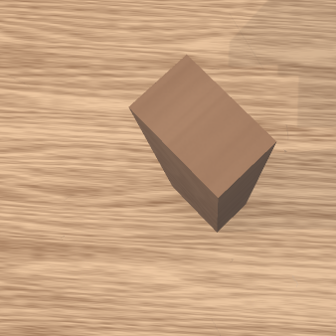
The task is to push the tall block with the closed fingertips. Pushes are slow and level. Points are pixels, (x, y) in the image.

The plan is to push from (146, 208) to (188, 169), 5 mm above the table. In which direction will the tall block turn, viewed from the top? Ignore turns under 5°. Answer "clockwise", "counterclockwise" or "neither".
clockwise
